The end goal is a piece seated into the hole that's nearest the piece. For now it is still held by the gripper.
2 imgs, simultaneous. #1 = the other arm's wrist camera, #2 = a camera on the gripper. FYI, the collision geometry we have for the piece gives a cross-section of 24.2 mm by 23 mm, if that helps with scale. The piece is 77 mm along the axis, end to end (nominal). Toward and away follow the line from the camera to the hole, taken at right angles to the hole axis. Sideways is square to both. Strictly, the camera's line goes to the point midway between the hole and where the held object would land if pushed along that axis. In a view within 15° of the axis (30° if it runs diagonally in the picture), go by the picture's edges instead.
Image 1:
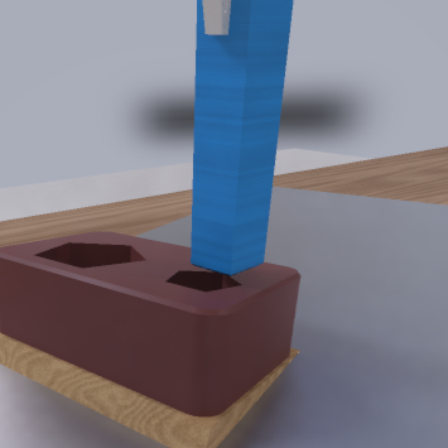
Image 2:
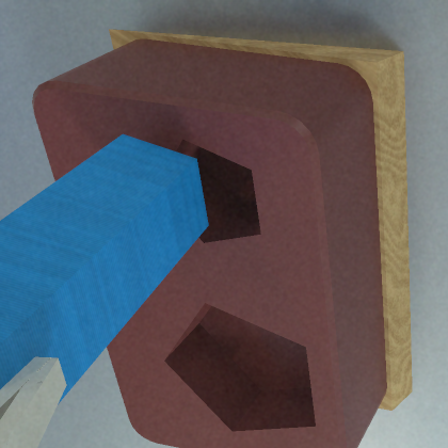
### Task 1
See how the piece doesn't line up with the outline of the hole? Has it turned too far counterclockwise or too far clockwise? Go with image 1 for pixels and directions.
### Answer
counterclockwise
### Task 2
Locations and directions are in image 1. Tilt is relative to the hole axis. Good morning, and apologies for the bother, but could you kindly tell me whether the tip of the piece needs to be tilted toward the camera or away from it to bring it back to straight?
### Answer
Toward
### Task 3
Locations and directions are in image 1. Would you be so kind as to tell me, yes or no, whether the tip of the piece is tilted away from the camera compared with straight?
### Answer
Yes
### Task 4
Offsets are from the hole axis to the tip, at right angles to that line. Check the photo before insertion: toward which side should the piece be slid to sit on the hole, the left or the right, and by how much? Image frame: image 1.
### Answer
The left, 7 mm
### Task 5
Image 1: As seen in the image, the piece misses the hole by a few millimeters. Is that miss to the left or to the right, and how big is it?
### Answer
To the right, 7 mm
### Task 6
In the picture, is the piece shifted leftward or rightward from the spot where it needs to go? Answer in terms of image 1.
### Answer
It's shifted rightward.
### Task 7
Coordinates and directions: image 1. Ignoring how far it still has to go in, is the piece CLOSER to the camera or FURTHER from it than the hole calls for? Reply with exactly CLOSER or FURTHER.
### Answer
FURTHER
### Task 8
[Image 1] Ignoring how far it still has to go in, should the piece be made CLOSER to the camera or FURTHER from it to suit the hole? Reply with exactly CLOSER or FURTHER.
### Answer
CLOSER
